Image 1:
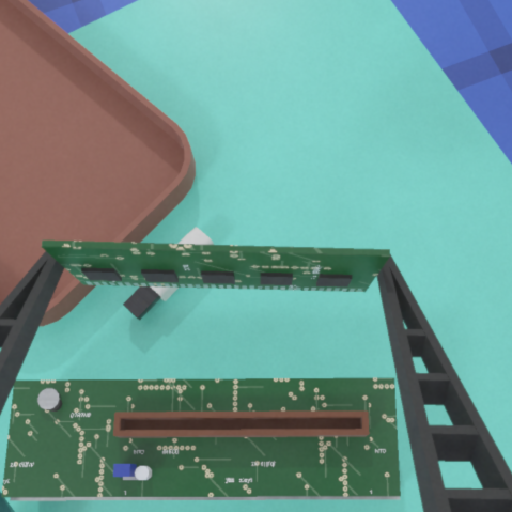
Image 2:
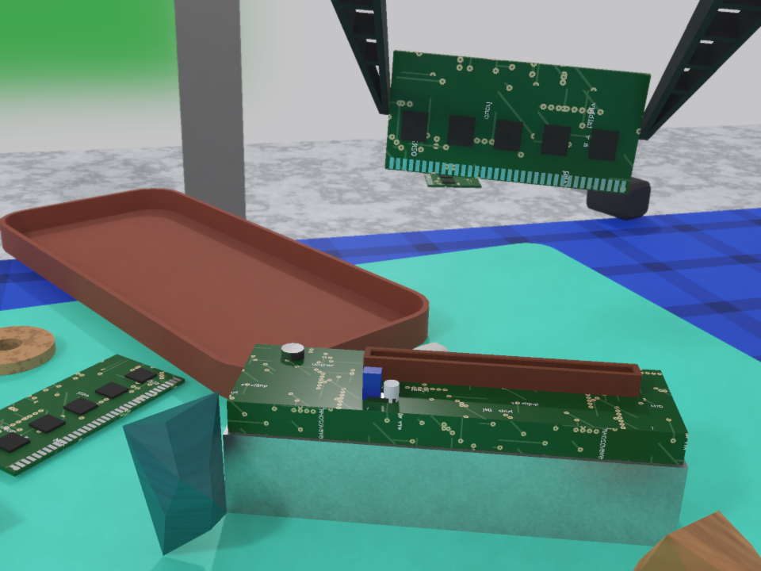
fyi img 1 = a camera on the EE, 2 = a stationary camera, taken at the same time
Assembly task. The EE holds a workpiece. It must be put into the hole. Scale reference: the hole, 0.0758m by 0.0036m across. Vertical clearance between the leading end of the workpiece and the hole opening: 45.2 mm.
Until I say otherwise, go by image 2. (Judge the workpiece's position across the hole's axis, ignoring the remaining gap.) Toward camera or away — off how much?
31.6 mm away from the camera.

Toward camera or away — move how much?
31.6 mm toward the camera.

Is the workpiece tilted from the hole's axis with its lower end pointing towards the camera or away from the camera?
away

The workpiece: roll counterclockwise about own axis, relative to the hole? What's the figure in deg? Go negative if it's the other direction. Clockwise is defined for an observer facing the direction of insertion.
-1

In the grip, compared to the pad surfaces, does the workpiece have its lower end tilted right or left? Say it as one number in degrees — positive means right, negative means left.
0

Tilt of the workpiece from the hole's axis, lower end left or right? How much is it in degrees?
3° left

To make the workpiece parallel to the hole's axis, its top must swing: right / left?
left

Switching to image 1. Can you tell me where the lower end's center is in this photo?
(225, 285)

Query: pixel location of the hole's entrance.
(240, 423)

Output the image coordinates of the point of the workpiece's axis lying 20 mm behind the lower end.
(220, 266)

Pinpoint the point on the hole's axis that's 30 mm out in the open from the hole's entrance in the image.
(232, 414)

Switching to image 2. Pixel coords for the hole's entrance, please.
(500, 360)

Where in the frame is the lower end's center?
(504, 180)

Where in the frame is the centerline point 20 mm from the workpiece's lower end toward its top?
(513, 116)

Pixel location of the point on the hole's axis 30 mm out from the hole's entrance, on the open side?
(509, 264)

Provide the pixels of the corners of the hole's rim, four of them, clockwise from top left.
(371, 349), (632, 366), (634, 372), (370, 354)

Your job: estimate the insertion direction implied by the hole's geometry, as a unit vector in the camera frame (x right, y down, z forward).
[-0.03, 0.93, 0.37]

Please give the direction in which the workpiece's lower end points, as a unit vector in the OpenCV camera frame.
[-0.07, 0.90, 0.43]

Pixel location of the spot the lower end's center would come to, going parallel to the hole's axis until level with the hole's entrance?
(493, 316)

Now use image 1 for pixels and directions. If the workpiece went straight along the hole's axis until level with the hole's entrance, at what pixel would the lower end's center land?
(238, 324)

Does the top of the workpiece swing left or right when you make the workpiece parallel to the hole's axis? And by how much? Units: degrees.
3° left

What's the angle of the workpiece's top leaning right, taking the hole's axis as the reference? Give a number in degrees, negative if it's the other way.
3
